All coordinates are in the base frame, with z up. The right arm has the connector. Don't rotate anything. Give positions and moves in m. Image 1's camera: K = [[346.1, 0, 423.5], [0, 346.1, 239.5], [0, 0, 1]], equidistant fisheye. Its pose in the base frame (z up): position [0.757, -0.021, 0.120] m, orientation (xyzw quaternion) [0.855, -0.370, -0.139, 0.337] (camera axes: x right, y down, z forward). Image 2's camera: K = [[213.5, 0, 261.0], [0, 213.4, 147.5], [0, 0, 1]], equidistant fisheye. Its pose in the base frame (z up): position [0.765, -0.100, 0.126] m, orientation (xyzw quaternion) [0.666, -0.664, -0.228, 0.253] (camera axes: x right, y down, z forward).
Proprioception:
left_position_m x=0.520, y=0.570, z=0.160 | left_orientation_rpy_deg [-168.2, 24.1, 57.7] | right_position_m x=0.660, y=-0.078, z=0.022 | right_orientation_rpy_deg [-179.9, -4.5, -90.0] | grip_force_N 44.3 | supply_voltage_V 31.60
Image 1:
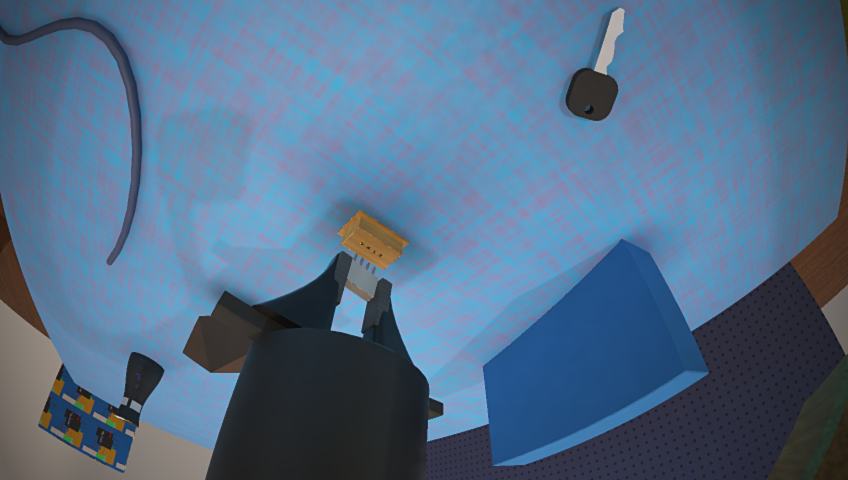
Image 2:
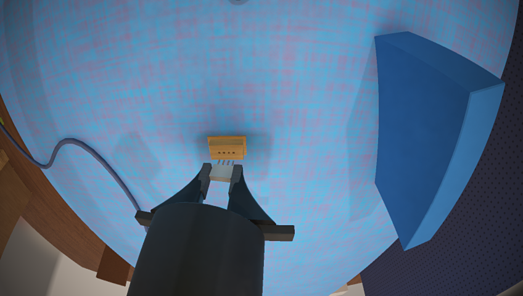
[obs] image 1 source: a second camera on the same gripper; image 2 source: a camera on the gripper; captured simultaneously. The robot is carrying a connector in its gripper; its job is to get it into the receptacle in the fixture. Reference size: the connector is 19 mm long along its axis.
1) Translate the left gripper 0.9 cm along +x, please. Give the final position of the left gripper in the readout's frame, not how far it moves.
x=0.529, y=0.570, z=0.160
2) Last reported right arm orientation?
[-179.9, -4.5, -90.0]
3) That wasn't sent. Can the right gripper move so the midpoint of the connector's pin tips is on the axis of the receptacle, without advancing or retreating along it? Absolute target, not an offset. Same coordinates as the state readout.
x=0.664, y=-0.078, z=0.022
